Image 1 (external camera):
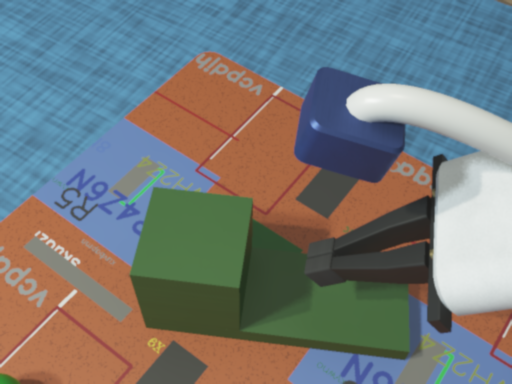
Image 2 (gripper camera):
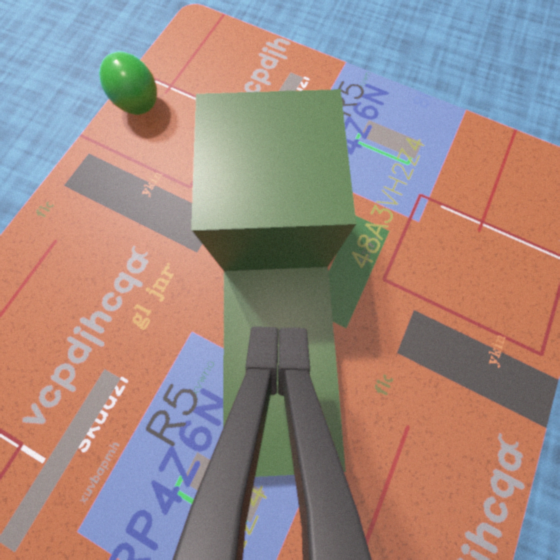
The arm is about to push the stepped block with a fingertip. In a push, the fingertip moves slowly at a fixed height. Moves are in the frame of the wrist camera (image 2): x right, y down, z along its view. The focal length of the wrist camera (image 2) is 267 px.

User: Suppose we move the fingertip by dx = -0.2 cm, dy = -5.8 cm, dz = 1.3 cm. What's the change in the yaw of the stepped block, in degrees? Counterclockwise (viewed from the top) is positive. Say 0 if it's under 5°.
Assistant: 0
